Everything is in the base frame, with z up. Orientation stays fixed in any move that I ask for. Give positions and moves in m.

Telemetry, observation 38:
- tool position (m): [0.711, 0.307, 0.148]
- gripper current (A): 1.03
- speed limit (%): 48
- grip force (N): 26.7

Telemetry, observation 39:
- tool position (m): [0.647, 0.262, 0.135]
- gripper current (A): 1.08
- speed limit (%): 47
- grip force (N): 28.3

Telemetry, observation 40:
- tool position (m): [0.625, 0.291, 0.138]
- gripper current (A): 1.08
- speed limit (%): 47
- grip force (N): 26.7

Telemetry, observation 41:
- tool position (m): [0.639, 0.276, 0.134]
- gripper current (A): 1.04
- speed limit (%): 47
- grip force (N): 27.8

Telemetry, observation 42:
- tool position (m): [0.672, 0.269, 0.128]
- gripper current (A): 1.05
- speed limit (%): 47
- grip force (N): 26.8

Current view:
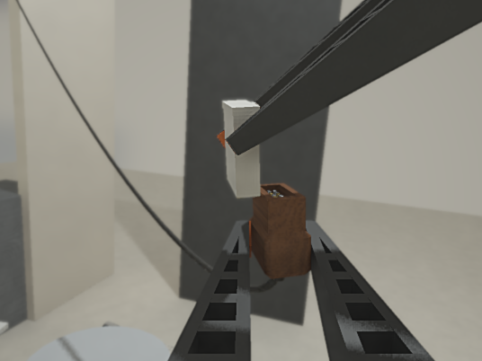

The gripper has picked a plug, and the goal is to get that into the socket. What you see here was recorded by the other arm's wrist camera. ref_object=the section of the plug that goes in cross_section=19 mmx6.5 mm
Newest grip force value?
26.8 N

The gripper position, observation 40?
[0.625, 0.291, 0.138]
